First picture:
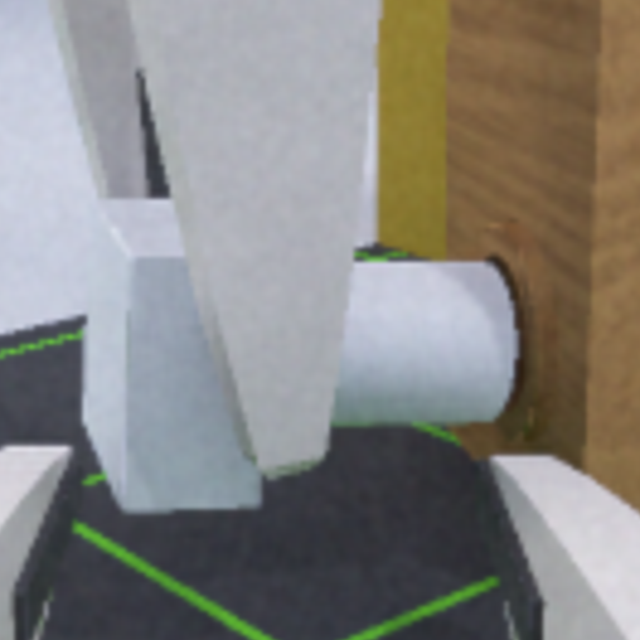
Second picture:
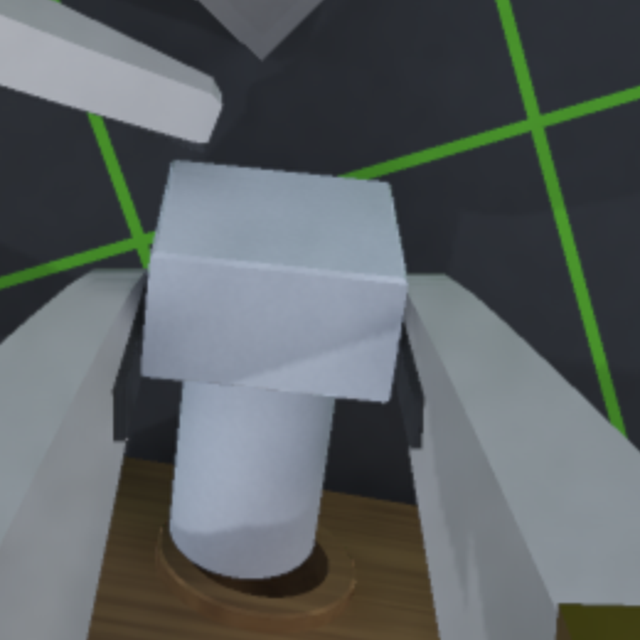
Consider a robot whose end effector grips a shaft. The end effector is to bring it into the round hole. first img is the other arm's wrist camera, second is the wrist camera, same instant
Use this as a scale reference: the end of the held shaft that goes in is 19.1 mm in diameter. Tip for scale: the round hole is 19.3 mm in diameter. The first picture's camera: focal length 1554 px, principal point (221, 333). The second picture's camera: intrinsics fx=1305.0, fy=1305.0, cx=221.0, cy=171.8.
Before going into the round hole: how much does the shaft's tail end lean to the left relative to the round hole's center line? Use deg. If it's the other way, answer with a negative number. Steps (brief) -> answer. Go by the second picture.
Leading end at (242, 529)
30 mm back along its center line: (266, 329)
If it were straight, that would be at (282, 321)
The difference has a component of 13.9 px to the left
At about 8.1 px/mm, that's 13.9 / 8.1 = 1.7 mm
Its tail end leans asin(1.7 / 30) = 3° that way, so its leading end points to the right
Final answer: 3
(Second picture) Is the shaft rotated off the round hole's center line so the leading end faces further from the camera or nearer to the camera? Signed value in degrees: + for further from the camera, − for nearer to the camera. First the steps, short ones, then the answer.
If it were straight, the shaft would be seen about 59° from end-on
It's seen about 53° from end-on
Its tail end leans 59 - 53 = 6° nearer to the camera, so its leading end points further from the camera
Final answer: 6
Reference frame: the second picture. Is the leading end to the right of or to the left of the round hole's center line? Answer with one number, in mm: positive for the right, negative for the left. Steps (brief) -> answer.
Leading end at (242, 529), round hole at (257, 552)
Gap along the axis ≈ 2.9 mm
Pushed straight in, it lands at (238, 549)
Its miss has a component of 19.0 px to the left
Scale that way ≈ 7.6 px/mm
Offset = 19.0 / 7.6 = 2.5 mm
Final answer: -2.5
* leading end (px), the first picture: (482, 342)
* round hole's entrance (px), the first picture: (499, 333)
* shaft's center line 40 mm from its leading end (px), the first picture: (152, 346)
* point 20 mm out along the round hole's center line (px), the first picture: (338, 347)
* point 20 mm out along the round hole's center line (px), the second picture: (283, 417)
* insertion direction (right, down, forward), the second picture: [-0.16, 0.94, 0.28]
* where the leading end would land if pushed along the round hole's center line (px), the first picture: (506, 340)
